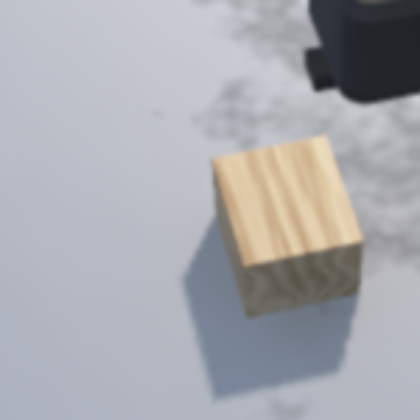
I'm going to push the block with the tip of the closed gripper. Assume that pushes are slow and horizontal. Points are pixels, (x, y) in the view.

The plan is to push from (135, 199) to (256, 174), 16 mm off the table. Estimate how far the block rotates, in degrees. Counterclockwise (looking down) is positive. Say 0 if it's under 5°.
-34
